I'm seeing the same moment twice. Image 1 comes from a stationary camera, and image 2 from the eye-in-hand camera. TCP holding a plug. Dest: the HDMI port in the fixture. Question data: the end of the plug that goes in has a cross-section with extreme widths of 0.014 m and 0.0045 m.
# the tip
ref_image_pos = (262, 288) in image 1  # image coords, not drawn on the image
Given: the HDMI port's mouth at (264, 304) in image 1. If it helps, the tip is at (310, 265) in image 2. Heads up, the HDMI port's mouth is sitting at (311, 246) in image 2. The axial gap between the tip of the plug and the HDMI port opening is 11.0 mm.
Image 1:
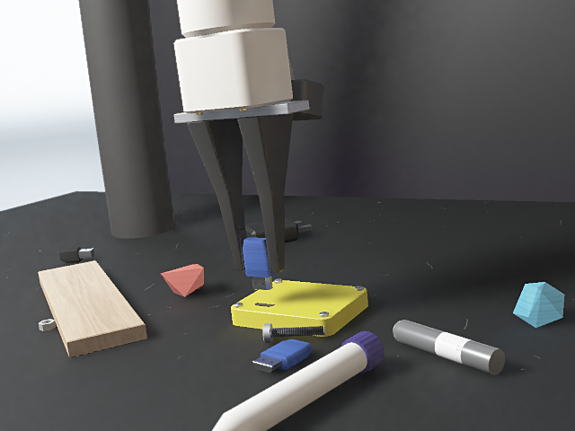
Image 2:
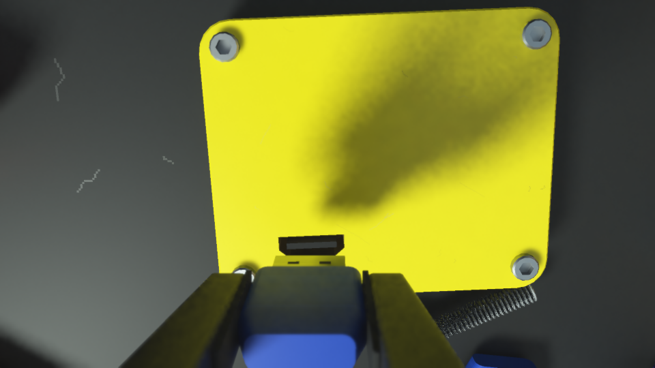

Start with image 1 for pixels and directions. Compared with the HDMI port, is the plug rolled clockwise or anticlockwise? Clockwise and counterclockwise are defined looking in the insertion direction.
clockwise
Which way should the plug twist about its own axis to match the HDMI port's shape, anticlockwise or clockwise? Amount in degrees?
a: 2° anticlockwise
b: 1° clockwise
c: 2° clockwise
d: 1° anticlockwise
a
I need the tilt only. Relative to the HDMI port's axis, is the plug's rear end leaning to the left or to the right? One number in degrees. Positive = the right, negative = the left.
-1
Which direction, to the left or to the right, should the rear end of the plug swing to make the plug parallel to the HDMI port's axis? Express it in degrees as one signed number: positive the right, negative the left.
1
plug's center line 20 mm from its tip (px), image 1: (258, 259)
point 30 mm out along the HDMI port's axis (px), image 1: (259, 260)
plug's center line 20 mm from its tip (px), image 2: (305, 310)
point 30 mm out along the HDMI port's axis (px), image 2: (308, 307)
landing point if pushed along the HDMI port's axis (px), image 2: (311, 246)
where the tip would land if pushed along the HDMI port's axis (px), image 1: (263, 304)
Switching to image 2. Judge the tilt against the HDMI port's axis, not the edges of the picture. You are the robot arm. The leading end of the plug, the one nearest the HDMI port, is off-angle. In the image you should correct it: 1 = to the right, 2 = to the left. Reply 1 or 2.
2
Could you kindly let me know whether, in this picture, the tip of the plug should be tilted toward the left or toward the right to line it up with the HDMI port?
The tip should be tilted toward the left.
